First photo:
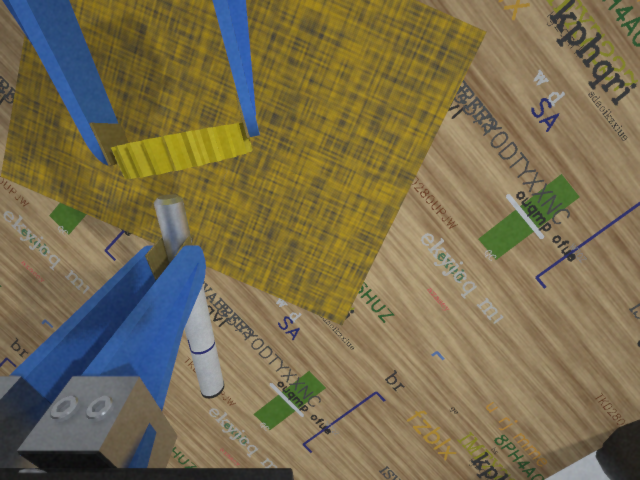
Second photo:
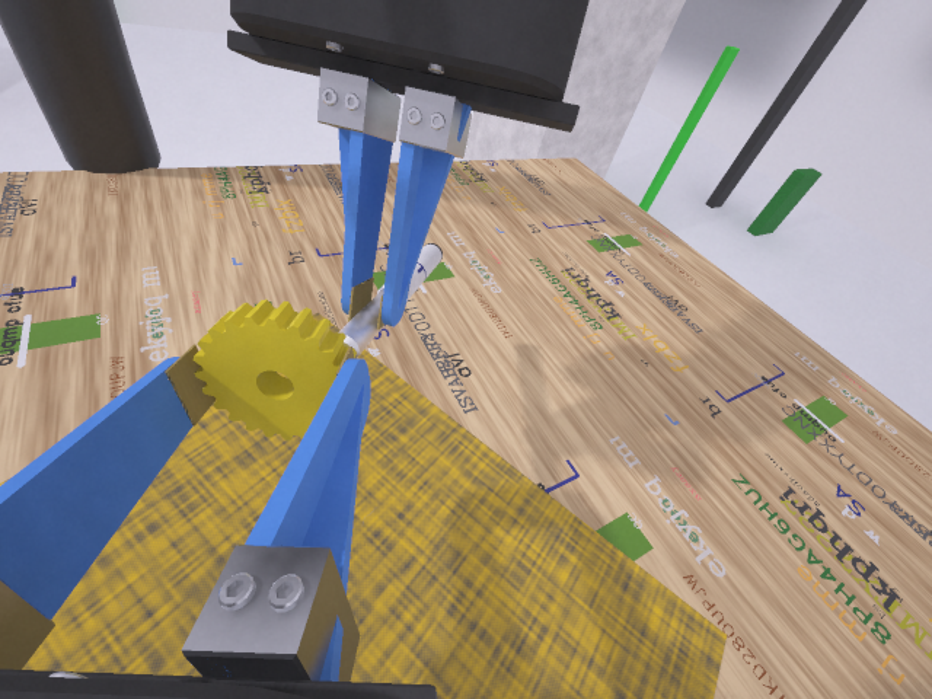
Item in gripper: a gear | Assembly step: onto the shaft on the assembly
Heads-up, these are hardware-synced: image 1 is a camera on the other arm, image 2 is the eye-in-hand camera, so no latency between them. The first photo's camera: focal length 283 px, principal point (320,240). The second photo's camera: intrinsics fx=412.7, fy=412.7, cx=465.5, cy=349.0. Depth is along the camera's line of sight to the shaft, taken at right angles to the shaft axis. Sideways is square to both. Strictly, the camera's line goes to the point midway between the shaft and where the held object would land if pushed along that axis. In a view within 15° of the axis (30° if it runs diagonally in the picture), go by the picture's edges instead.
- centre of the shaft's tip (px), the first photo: (167,196)
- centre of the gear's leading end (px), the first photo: (192,162)
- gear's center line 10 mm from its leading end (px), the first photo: (184,139)
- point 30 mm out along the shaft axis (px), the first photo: (150,126)
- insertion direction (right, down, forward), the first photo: [0.00, 0.90, 0.43]
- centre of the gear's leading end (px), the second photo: (288,365)
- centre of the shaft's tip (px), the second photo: (342,350)
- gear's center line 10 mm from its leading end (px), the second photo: (277,382)
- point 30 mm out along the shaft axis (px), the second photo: (300,395)
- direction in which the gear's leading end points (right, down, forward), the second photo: [0.03, -0.56, 0.83]
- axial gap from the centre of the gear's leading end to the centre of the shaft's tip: 14.8 mm
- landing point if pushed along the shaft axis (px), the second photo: (310,345)
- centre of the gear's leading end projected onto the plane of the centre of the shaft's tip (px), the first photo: (198,195)

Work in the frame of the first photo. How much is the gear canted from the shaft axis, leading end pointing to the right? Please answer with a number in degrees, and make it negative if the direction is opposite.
8

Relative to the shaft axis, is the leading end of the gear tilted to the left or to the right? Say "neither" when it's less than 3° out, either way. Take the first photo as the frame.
right

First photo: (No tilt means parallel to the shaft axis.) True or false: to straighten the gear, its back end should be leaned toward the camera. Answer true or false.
true

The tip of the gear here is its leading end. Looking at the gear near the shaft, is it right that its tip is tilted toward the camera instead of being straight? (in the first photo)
Yes

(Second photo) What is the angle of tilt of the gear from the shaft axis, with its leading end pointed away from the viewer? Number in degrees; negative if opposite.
4
